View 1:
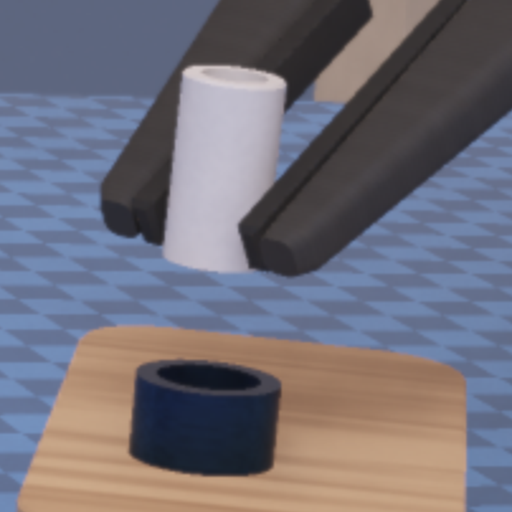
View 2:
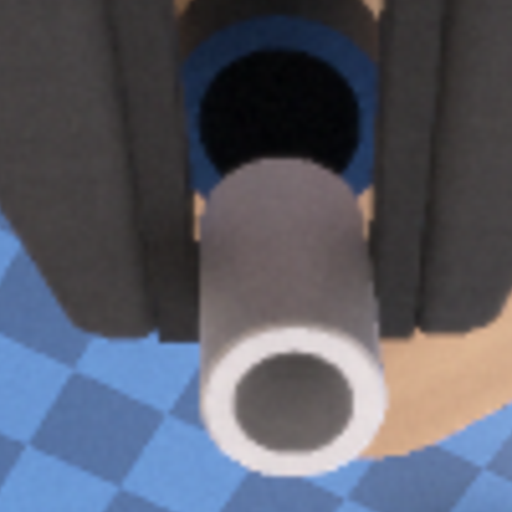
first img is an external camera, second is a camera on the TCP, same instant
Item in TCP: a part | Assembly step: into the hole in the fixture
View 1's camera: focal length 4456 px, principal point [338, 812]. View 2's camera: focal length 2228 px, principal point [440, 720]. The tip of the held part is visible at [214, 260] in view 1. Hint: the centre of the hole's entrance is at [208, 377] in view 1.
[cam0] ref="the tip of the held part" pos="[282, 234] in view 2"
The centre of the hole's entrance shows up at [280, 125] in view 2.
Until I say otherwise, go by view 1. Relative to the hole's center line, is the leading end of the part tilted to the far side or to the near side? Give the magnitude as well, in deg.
1° to the far side

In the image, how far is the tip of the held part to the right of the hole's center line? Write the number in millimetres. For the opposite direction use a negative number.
-0.5
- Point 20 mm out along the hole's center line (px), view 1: [233, 121]
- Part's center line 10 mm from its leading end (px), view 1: [228, 131]
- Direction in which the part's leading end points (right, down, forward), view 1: [-0.12, 0.94, 0.33]
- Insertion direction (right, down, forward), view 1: [-0.10, 0.94, 0.32]
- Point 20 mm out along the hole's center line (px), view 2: [285, 341]
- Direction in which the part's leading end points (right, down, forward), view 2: [-0.08, -0.66, 0.74]
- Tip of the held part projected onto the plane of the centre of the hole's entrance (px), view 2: [280, 140]
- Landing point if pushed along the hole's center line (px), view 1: [202, 378]
